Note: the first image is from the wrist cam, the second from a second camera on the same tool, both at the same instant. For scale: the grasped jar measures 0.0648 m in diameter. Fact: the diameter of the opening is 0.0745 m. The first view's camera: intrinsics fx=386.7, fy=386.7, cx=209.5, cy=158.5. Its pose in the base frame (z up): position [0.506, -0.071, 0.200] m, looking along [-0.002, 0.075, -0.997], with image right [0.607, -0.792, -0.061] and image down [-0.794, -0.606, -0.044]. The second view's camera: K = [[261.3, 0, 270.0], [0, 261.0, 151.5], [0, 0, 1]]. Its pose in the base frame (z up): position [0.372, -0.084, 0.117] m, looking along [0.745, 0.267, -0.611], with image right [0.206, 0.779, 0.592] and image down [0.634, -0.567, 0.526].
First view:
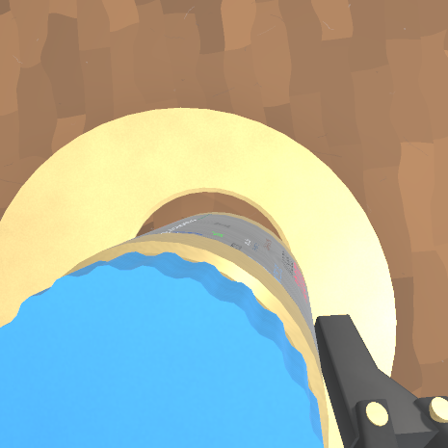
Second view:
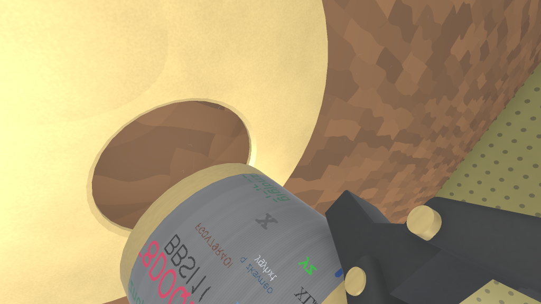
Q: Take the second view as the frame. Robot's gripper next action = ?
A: Swing the grasped jar's rear end 6° left and 5° away from the camera, pivoting on its leading end. Move the grasped jar 0.0056 m right and 0.0034 m towards the camera. Then push it straight in.
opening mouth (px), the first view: (207, 275)
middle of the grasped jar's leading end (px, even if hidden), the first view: (218, 299)
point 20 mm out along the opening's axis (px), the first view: (203, 288)
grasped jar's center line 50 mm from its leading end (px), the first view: (182, 363)
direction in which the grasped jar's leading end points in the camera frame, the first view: [0.20, 0.05, 0.98]
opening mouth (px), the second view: (187, 176)
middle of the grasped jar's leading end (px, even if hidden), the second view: (208, 233)
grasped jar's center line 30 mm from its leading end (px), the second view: (254, 288)
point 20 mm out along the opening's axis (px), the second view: (206, 203)
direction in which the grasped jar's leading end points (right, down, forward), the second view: [-0.66, -0.41, 0.64]
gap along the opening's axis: 0.0306 m
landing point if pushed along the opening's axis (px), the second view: (179, 187)
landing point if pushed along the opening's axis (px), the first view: (221, 278)
